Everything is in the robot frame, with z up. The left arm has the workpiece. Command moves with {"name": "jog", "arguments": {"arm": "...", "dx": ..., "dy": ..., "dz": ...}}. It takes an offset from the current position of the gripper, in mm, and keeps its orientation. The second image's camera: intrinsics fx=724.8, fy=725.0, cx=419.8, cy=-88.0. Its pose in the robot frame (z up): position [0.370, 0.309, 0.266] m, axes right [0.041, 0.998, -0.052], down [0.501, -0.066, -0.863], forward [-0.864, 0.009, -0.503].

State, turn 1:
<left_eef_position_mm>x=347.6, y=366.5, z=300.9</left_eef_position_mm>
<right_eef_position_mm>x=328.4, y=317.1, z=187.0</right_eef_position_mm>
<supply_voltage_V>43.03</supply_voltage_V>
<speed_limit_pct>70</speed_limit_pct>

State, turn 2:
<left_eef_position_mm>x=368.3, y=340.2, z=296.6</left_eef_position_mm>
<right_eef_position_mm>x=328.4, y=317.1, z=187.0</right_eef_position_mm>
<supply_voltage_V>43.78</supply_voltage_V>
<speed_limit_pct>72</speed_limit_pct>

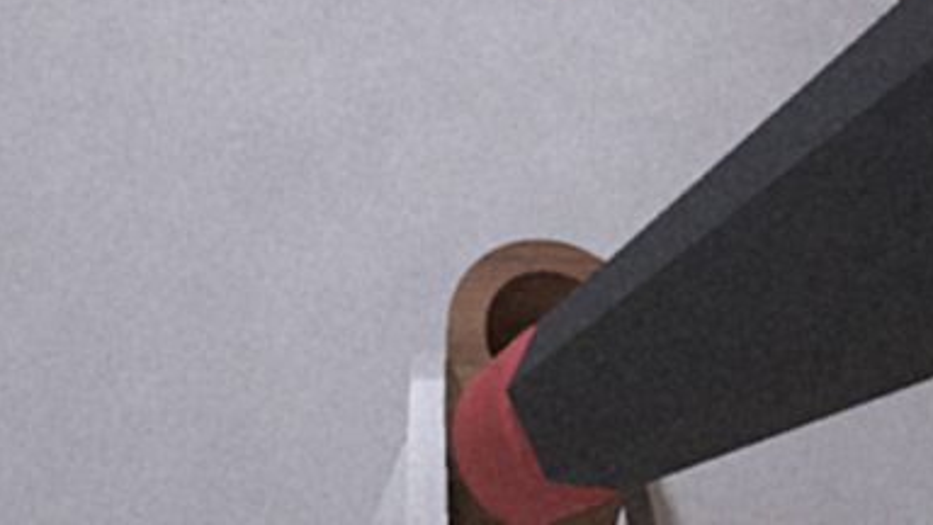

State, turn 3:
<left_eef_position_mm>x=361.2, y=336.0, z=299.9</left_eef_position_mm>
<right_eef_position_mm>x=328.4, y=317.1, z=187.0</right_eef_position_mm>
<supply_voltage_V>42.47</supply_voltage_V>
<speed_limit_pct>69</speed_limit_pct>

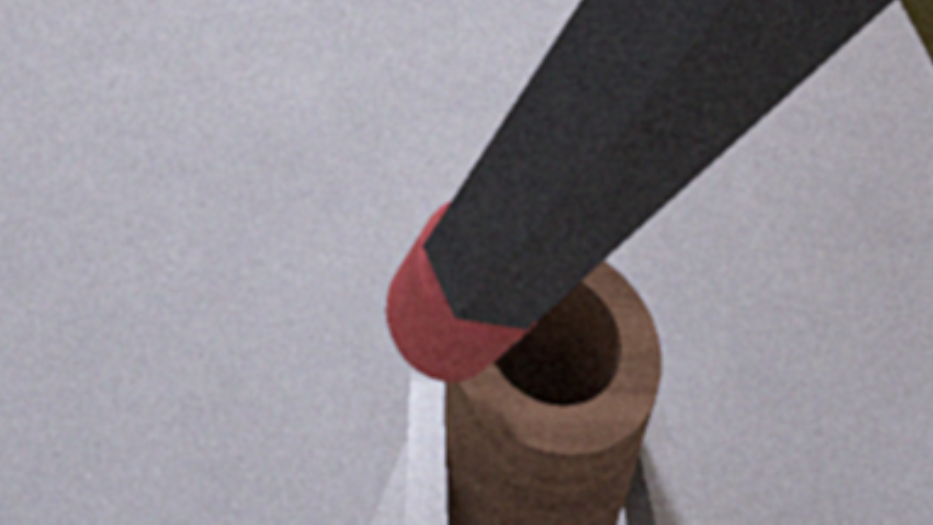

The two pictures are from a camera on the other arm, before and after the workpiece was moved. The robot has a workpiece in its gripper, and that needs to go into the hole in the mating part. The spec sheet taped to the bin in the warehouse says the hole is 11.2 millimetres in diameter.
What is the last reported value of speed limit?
69%
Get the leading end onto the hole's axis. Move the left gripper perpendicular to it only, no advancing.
{"name": "jog", "arguments": {"arm": "left", "dx": -2.6, "dy": 9.4, "dz": -0.5}}
